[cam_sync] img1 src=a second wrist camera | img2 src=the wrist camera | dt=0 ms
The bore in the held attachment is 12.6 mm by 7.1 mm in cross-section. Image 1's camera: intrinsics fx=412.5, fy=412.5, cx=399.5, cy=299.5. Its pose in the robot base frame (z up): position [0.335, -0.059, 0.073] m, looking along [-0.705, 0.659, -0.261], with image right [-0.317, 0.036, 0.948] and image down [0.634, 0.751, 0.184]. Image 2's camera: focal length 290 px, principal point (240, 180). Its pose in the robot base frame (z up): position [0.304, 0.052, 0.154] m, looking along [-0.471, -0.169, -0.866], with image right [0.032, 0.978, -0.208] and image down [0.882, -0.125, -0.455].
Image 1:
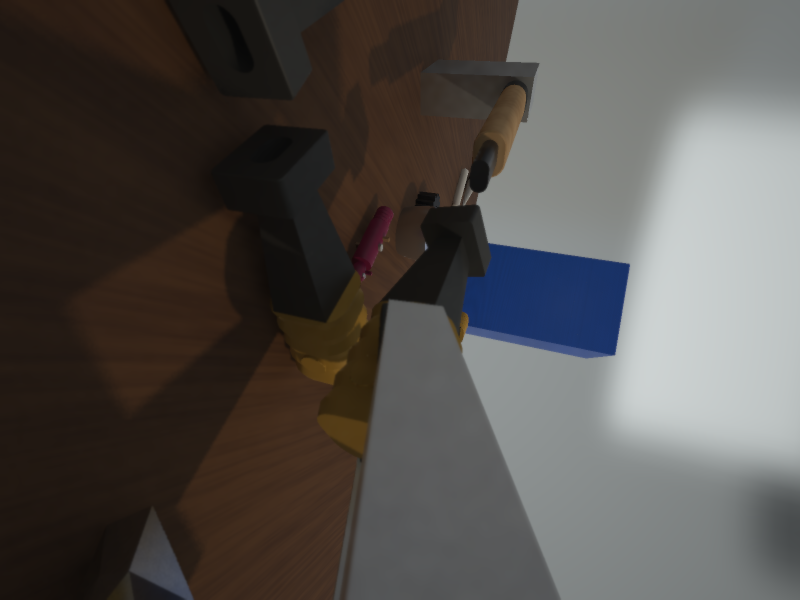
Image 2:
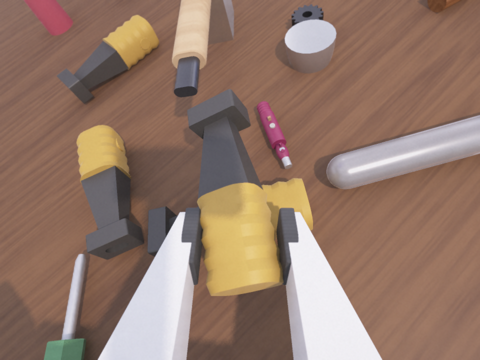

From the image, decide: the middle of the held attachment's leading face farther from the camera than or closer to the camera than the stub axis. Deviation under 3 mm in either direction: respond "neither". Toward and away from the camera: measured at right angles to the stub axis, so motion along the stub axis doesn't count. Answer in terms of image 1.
Farther
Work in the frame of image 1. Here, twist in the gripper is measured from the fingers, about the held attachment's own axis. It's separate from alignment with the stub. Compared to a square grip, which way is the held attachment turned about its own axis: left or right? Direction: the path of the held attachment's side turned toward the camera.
Left
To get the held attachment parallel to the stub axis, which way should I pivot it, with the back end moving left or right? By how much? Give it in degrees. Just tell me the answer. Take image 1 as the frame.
Right, 0.5 degrees
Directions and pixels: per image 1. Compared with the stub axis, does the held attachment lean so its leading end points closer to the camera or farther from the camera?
Closer
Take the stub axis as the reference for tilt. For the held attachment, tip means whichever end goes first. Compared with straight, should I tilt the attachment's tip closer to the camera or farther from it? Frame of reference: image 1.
Farther from the camera.
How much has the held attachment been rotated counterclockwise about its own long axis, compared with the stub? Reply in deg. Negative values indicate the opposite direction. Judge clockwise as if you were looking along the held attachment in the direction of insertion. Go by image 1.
+15.0
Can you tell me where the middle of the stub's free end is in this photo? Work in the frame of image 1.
(479, 176)
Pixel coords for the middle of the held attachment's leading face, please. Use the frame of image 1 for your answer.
(461, 233)
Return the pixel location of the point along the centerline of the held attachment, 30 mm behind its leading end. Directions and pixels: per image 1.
(435, 291)
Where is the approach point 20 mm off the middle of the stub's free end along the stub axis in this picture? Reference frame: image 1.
(468, 201)
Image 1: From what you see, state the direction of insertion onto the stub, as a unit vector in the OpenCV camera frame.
[0.32, -0.61, 0.73]
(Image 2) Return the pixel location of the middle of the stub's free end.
(185, 91)
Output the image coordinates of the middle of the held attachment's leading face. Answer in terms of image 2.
(217, 110)
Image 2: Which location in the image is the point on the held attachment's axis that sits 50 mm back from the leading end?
(234, 205)
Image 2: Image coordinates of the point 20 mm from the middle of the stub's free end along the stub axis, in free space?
(181, 123)
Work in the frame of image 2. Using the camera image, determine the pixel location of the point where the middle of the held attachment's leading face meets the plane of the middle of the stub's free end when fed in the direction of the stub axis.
(218, 90)
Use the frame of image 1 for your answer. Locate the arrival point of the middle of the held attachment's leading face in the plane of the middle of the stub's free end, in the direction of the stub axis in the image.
(468, 217)
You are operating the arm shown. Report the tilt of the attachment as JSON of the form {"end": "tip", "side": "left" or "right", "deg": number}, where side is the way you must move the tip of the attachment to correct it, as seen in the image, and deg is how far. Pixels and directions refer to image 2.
{"end": "tip", "side": "right", "deg": 9.6}
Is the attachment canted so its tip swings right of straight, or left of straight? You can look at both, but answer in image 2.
Left
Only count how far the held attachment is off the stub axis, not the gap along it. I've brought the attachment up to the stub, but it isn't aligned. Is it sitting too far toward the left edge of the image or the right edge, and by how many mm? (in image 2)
The right edge, 16.4 mm
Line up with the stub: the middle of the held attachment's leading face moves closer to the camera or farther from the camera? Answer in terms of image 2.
Farther
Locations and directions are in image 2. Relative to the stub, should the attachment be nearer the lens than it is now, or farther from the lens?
Farther
